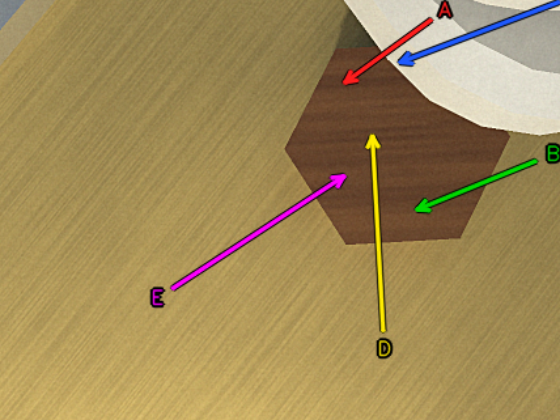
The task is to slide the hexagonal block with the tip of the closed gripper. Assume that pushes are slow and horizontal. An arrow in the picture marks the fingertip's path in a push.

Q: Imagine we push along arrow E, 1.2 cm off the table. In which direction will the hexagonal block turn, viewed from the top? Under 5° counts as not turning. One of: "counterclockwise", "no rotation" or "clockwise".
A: no rotation
